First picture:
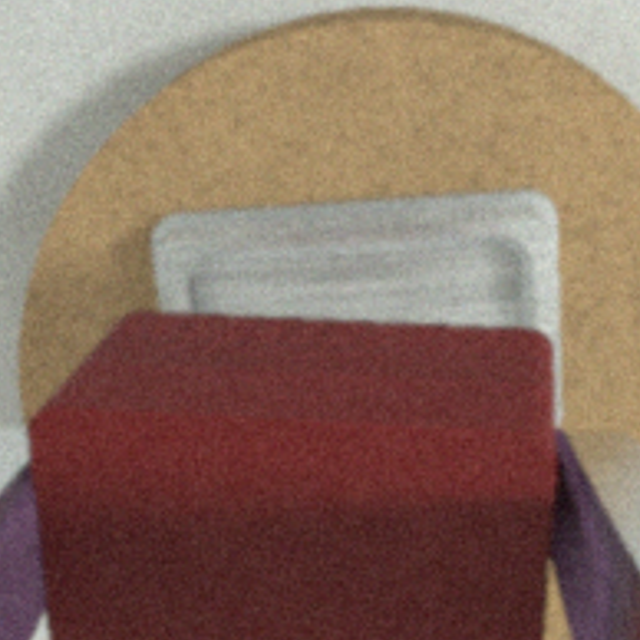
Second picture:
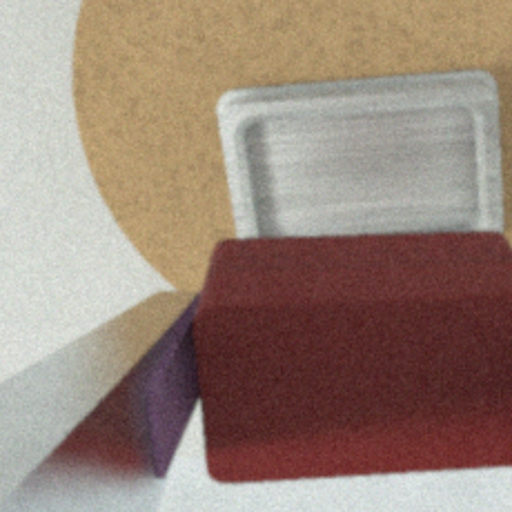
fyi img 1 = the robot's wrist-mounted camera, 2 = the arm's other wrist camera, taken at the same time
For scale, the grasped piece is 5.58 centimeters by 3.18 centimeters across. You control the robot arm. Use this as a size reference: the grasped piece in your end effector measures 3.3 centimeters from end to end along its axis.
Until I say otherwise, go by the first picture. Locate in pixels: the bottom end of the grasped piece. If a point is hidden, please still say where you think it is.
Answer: [332, 433]
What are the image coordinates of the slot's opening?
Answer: [359, 349]
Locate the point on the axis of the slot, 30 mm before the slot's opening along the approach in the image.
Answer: [351, 415]
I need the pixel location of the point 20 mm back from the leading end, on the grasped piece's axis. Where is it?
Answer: [308, 502]
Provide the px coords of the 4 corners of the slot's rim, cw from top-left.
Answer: [183, 267], [521, 245], [528, 428], [207, 447]
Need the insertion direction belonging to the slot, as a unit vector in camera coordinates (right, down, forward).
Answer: [0.02, -0.38, 0.92]
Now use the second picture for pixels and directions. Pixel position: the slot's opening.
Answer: [364, 181]
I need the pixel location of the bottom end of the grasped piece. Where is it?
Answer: [363, 311]
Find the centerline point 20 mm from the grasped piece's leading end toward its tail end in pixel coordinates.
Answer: [371, 356]
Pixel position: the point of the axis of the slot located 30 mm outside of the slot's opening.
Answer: [361, 217]
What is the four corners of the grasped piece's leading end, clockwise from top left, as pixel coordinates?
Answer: [213, 240], [505, 231], [499, 375], [225, 389]
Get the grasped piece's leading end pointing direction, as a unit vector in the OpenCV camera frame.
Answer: [-0.13, -0.36, 0.92]
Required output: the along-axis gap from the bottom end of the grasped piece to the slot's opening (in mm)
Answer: 60
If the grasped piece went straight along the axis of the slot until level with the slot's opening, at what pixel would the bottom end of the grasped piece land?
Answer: [368, 217]
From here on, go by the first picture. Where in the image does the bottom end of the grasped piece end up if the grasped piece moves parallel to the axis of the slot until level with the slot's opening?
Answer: [353, 297]
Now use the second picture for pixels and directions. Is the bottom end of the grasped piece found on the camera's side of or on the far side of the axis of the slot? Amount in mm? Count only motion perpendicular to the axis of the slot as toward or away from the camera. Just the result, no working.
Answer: 9 mm to the far side
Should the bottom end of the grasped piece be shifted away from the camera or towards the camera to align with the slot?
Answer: towards
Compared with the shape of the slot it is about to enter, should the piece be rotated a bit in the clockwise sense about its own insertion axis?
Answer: No
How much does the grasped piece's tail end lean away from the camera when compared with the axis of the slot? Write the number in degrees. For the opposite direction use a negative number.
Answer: -1
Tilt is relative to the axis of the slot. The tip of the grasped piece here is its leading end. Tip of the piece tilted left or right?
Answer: Left
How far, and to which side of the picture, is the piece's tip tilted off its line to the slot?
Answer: 5° to the left
